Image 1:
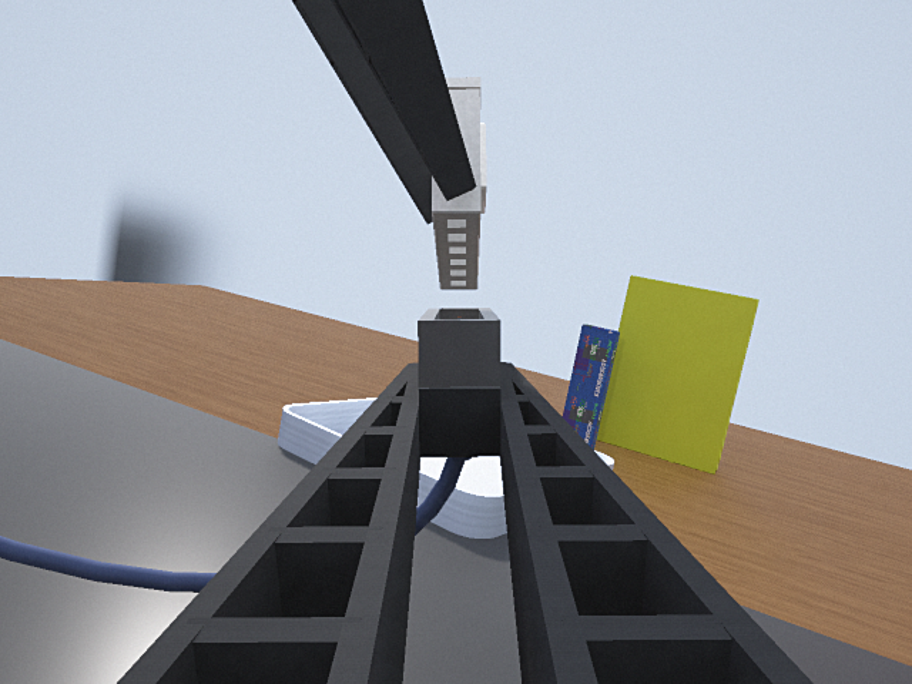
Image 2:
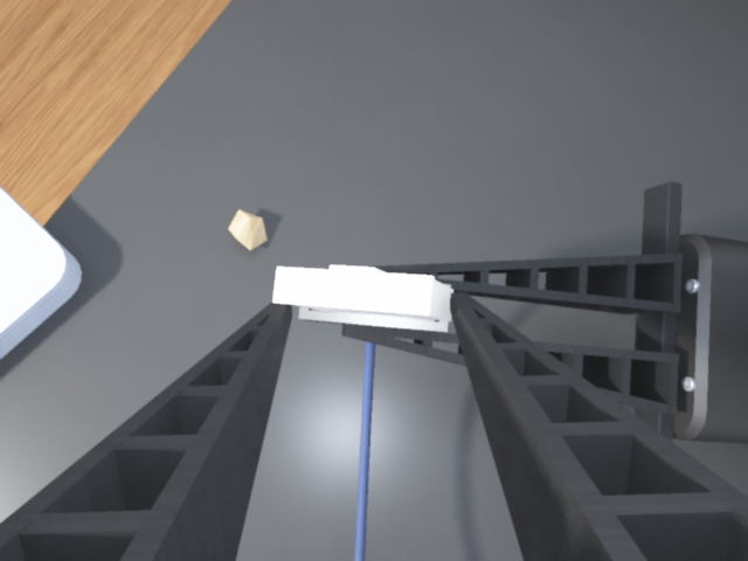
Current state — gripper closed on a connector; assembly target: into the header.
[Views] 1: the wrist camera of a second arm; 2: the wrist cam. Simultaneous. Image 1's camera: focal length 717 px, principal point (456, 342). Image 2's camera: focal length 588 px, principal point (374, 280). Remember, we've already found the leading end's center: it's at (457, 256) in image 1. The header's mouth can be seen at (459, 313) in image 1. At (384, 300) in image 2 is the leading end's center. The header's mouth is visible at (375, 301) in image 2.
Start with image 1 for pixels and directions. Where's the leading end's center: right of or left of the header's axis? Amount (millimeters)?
Left, 0.2 mm
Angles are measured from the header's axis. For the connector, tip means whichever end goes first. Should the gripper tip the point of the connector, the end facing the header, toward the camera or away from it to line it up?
Away from it
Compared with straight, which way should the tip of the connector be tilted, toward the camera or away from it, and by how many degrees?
Away from the camera, 21°
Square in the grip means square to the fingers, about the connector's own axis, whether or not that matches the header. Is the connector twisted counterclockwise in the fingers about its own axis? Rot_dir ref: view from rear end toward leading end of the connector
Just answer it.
No
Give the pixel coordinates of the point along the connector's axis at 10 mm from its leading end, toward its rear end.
(457, 210)
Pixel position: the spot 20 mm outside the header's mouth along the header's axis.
(458, 213)
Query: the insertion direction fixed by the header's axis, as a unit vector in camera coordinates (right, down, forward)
[0.01, 1.00, 0.10]
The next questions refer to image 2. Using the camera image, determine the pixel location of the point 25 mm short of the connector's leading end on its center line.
(351, 290)
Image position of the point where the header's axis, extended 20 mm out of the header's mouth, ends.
(377, 297)
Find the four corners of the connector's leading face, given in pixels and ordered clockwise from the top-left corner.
(323, 281), (453, 290), (451, 321), (320, 310)
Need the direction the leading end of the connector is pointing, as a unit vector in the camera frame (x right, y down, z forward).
[0.34, 0.13, 0.93]
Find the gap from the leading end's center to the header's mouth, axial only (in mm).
11.4 mm
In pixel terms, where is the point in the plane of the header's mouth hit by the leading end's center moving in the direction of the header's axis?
(383, 302)
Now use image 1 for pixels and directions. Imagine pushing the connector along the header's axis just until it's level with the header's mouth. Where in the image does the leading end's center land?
(458, 314)
